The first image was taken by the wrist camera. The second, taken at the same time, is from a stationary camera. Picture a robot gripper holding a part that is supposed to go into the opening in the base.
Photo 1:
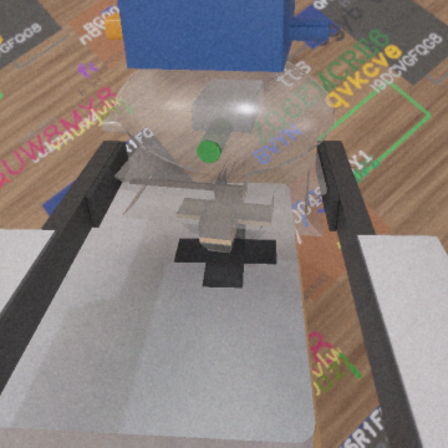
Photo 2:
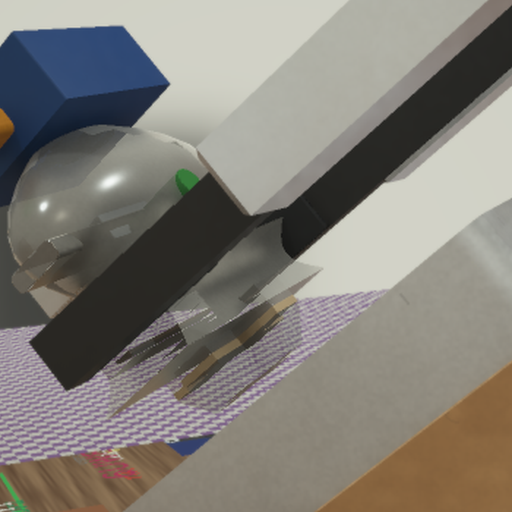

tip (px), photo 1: [226, 230]
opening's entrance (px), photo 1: [226, 250]
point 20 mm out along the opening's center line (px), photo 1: [223, 193]
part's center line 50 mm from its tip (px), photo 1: [218, 67]
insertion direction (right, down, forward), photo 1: [0.04, 0.89, 0.46]
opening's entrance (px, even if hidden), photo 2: [289, 385]
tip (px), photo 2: [259, 378]
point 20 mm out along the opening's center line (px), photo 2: [219, 297]
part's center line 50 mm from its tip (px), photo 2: [86, 163]
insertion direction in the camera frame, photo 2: [0.63, 0.77, -0.10]
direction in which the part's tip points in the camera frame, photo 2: [0.63, 0.77, -0.09]
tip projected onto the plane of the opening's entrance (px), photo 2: [274, 398]
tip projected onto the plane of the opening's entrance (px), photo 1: [227, 242]
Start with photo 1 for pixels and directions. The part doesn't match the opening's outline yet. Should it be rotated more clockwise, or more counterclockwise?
It should be rotated more counterclockwise.
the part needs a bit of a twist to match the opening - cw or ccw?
ccw
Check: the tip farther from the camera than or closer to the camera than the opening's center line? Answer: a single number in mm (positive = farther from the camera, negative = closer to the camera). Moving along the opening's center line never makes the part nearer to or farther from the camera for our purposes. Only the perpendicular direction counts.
4
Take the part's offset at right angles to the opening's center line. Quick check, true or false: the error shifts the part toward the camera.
False
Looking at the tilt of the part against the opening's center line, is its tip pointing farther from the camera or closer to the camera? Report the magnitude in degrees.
0 deg
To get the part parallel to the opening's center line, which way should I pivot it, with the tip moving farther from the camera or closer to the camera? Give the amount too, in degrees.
0 deg
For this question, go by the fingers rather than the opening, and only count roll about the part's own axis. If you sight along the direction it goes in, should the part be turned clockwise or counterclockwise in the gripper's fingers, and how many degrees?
Counterclockwise, 8 degrees
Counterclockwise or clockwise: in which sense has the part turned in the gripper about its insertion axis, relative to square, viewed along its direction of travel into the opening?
Clockwise
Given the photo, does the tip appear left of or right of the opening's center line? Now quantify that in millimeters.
0 mm
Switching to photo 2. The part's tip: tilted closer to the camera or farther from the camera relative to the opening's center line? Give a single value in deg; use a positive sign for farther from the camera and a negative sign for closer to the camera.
0
